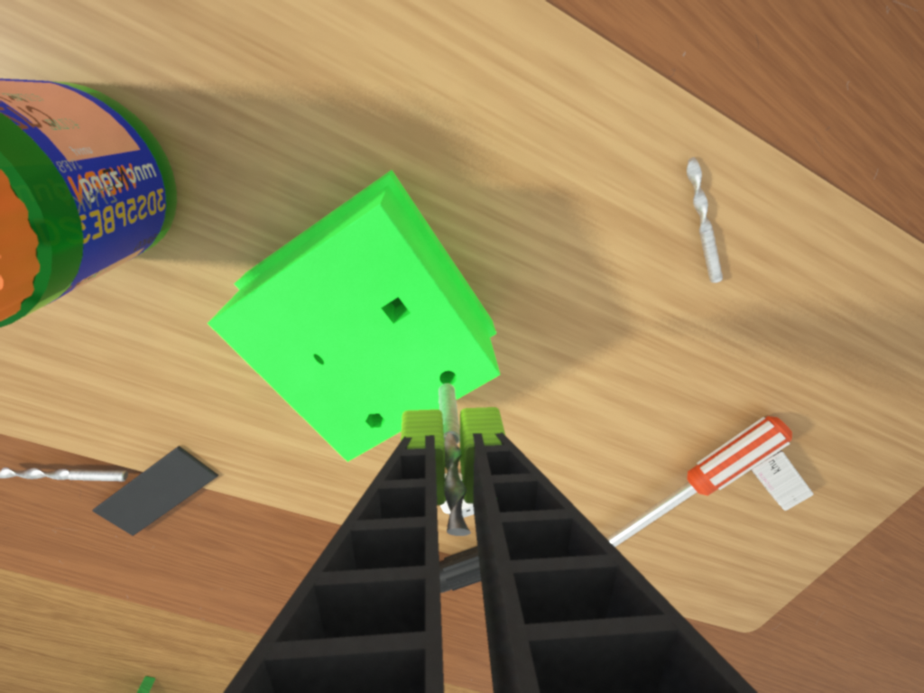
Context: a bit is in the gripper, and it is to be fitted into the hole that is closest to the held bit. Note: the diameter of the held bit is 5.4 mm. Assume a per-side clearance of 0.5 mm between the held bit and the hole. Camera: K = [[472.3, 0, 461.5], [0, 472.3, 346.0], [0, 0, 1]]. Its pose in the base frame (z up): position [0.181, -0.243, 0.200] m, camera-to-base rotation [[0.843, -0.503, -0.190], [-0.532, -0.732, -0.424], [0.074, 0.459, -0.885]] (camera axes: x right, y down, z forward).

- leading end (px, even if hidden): (446, 389)
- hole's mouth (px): (448, 378)
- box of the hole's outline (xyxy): [439, 370, 456, 385]
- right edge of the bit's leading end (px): (453, 389)
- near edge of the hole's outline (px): (447, 370)
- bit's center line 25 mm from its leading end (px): (450, 438)
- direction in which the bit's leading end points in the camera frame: [-0.07, -0.46, 0.89]
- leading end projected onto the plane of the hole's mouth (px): (444, 360)
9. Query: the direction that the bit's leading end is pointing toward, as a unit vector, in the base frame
[0.00, 0.00, -1.00]
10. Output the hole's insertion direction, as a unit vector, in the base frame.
[0.00, 0.00, -1.00]
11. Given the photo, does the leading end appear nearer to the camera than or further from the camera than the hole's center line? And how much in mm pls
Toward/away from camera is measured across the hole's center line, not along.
7.4 mm nearer
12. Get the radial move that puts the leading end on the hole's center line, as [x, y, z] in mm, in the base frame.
[-2.8, -6.8, 0.0]
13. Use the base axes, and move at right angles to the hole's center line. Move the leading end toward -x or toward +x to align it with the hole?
-x
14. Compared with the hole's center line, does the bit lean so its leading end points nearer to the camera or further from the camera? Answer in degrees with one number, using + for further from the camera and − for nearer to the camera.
0
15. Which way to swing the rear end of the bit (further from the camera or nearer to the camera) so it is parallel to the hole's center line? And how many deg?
0°
